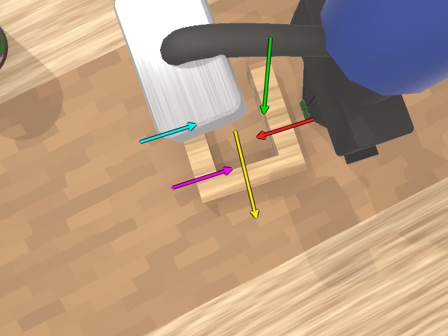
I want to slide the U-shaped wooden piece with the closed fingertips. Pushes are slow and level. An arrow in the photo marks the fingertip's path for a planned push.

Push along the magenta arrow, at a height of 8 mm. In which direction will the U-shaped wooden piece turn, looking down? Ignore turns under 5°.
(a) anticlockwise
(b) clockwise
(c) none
a

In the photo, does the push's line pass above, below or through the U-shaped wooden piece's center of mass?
Below it

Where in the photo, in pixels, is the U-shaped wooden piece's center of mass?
(239, 141)

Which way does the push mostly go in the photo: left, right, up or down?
right

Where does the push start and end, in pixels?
From (173, 187) to (230, 169)
